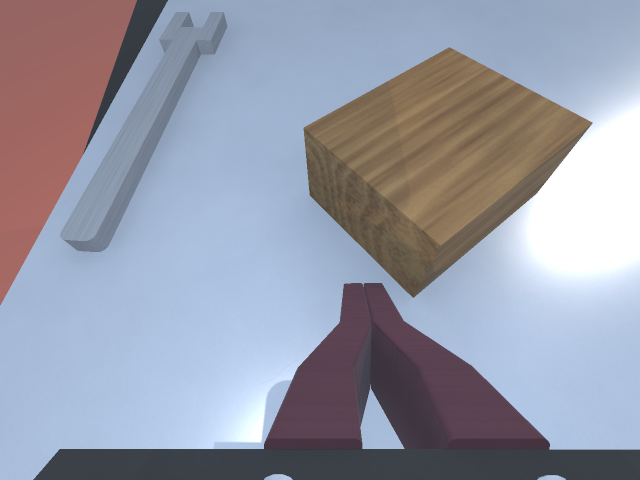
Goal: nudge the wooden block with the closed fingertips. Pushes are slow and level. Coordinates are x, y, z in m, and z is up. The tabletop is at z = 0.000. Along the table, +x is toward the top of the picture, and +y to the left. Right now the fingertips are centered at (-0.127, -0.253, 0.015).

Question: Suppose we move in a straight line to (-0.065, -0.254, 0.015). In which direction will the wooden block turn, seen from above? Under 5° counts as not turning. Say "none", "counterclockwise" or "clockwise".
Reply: clockwise

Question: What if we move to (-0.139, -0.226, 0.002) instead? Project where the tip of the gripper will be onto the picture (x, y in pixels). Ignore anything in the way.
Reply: (282, 359)

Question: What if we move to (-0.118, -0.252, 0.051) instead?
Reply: (369, 223)

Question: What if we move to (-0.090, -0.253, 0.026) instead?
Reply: (357, 197)
